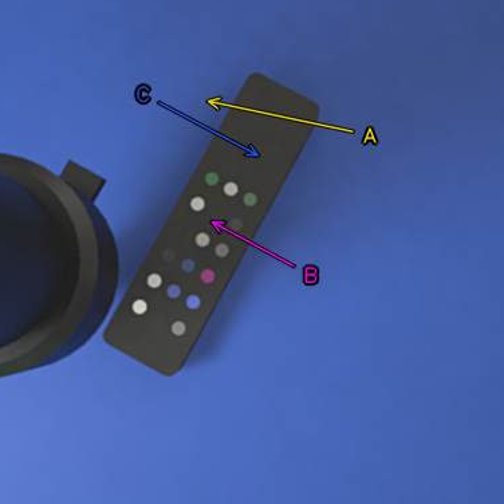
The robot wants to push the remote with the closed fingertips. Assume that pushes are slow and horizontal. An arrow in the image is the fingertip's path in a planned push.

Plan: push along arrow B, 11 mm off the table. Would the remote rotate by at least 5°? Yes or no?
No
